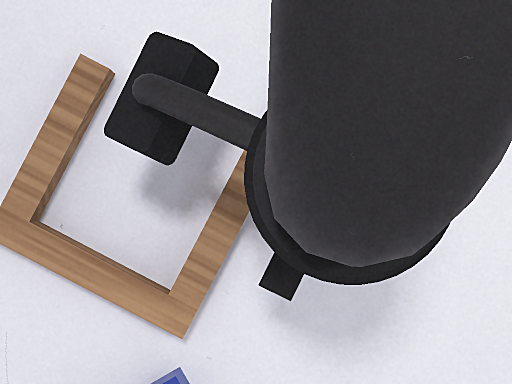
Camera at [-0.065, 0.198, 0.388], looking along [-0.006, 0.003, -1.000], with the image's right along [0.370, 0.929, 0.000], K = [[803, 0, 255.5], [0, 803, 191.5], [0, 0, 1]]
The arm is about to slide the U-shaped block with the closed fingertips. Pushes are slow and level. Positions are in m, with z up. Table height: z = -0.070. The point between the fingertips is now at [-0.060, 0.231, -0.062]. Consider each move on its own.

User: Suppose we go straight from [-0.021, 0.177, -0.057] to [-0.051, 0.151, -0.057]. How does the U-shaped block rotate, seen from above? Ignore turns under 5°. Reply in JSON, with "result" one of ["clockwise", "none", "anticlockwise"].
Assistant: {"result": "none"}

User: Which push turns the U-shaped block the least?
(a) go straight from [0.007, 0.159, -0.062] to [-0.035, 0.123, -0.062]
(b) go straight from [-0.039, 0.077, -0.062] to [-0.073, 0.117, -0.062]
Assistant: (b)

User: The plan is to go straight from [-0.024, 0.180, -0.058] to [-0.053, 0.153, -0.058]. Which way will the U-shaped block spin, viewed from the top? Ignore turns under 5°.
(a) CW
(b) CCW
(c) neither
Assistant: c

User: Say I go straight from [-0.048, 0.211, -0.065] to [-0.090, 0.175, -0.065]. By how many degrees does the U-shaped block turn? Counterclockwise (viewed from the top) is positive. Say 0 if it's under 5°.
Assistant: 15

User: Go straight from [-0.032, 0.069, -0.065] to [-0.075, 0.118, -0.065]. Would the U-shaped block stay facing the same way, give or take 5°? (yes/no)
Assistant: yes

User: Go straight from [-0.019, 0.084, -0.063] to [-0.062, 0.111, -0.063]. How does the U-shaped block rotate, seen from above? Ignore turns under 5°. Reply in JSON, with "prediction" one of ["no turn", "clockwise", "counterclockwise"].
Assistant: {"prediction": "no turn"}

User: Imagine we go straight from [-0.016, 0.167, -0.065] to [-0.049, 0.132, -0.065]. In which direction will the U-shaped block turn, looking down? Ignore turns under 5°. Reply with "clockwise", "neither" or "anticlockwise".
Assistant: clockwise

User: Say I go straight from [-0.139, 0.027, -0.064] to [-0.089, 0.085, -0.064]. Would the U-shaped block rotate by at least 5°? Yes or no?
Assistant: Yes

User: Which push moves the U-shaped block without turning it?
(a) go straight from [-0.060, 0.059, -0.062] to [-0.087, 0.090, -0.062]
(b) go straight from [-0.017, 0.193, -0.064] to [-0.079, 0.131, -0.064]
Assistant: (b)
